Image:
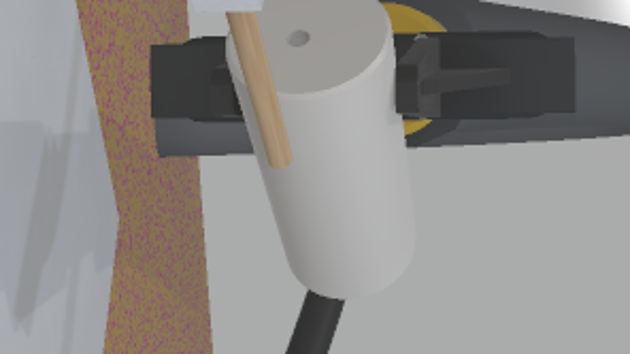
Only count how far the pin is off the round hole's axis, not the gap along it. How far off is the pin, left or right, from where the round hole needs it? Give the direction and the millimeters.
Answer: 8 mm left

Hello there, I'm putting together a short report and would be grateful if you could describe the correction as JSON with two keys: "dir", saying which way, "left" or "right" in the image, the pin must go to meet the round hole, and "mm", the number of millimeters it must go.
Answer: {"dir": "right", "mm": 8}

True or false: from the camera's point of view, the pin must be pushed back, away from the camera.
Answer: True
